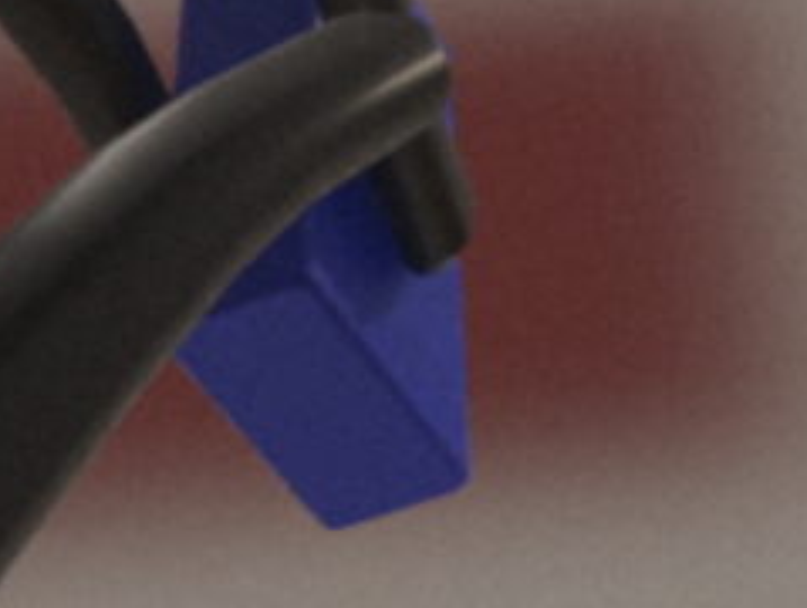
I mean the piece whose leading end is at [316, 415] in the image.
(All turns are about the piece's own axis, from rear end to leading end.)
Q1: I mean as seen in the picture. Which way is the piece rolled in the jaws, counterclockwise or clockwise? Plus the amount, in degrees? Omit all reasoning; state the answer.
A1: Counterclockwise, 6 deg
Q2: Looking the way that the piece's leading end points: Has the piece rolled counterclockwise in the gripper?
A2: No
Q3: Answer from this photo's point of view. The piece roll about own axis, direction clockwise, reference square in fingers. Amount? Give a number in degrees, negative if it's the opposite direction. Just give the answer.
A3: -6
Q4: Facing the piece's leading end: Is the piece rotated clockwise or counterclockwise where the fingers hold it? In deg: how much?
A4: Counterclockwise, 6 deg
